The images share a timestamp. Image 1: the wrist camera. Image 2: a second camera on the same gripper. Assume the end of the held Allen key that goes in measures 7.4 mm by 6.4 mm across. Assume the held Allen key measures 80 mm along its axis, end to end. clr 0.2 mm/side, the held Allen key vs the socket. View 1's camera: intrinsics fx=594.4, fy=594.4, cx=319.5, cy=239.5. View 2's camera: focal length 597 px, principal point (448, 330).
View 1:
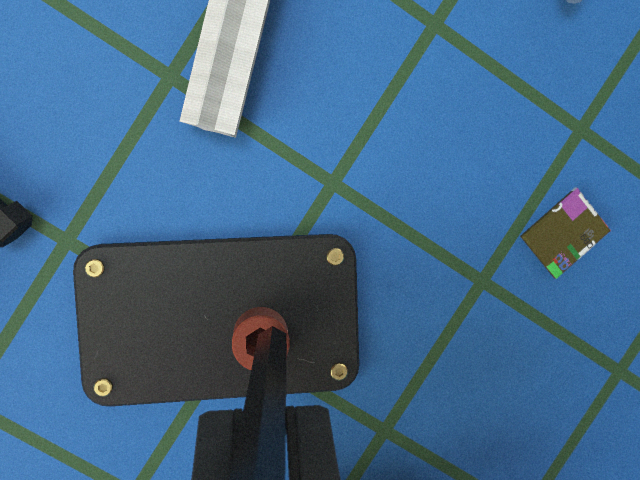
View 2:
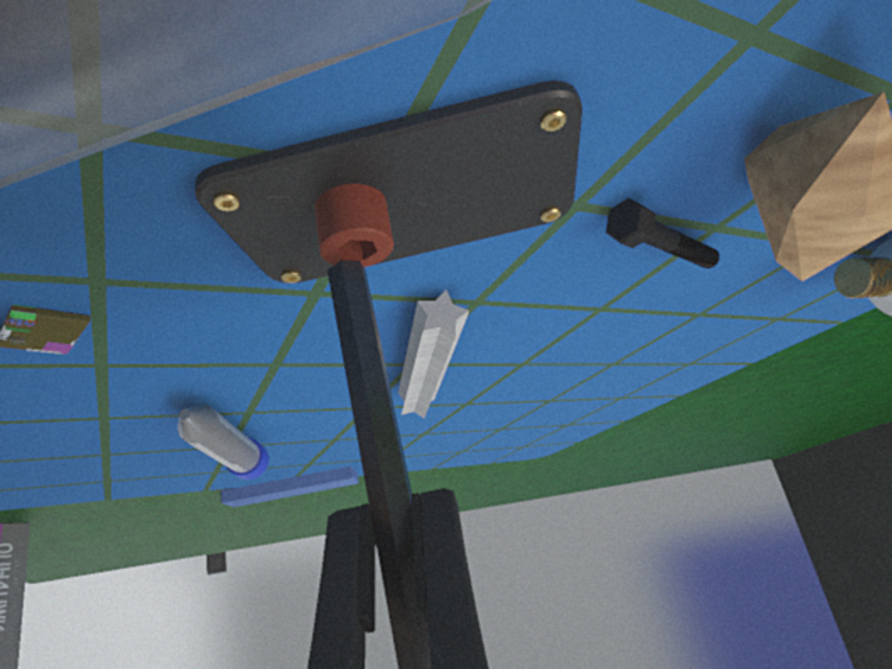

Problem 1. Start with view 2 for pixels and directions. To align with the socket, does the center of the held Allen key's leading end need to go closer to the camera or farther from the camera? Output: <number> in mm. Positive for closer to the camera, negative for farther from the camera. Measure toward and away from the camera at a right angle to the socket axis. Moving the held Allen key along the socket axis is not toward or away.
2
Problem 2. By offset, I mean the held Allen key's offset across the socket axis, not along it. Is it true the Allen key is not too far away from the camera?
No
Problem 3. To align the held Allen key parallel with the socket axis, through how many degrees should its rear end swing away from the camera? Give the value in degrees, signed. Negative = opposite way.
1
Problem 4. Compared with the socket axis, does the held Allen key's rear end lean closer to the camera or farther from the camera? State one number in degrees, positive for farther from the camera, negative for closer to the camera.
-1
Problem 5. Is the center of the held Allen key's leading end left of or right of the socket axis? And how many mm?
Left, 2 mm
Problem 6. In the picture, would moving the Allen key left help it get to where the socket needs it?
No
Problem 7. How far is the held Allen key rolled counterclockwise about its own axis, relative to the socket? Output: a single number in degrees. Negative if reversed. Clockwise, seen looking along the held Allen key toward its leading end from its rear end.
-1
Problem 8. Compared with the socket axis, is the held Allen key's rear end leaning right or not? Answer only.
Yes
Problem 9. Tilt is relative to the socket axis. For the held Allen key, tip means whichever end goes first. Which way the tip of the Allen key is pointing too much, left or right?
It points too much to the left.
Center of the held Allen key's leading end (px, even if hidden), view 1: (272, 341)
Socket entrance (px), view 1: (260, 344)
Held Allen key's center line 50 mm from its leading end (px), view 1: (263, 431)
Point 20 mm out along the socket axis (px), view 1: (261, 370)
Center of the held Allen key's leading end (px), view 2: (346, 268)
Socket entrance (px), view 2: (357, 250)
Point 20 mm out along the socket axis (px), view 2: (371, 350)
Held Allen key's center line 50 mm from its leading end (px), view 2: (400, 547)
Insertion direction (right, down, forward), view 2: [-0.18, -0.90, 0.38]
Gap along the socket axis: 2 mm
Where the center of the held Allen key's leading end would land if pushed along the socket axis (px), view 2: (344, 257)
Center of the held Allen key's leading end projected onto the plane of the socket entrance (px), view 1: (272, 338)
